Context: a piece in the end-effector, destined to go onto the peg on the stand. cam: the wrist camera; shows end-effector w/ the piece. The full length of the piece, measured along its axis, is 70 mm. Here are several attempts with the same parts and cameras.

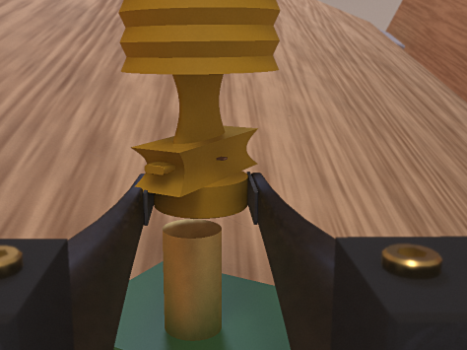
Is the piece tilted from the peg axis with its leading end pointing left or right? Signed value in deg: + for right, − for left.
0
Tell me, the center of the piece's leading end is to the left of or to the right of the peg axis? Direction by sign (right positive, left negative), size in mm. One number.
+2.5

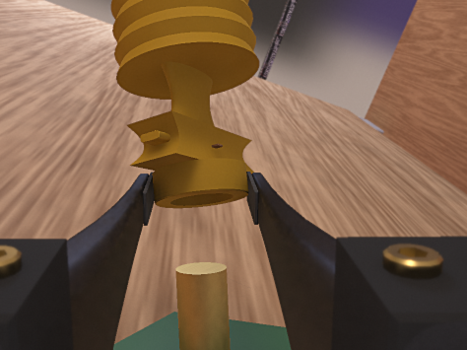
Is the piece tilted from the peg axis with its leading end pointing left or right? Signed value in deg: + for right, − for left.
+4
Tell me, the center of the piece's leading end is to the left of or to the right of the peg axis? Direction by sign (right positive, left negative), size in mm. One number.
+1.2

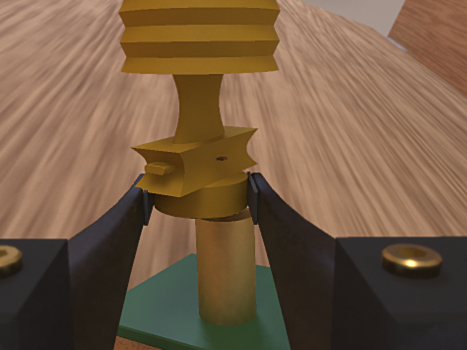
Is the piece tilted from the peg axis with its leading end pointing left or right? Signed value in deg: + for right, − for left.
-2
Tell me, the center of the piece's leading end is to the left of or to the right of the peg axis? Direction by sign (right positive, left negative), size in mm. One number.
-6.5

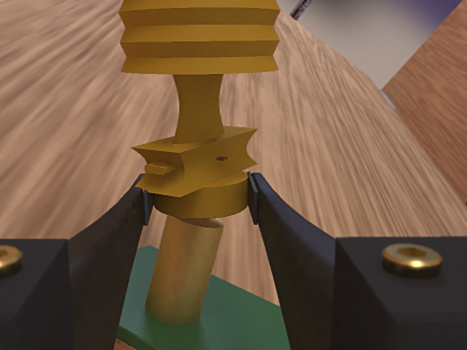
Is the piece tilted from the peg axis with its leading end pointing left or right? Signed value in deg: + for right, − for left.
+14
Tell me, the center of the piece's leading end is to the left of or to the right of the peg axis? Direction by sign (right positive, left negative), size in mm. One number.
+0.3

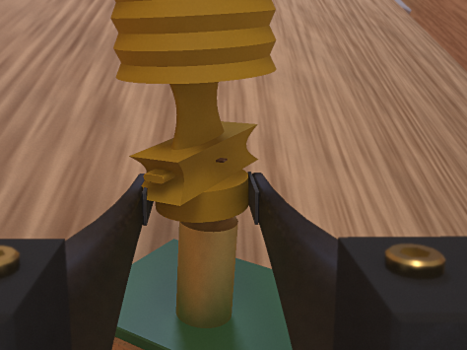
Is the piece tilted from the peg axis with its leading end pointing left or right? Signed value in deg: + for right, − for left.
+5
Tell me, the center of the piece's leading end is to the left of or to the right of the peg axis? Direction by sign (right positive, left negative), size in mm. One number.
-2.0

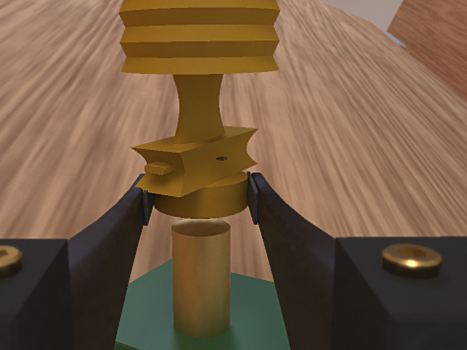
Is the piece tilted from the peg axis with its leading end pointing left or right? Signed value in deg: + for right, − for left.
0
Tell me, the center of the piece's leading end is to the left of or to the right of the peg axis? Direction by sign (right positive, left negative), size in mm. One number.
0.0
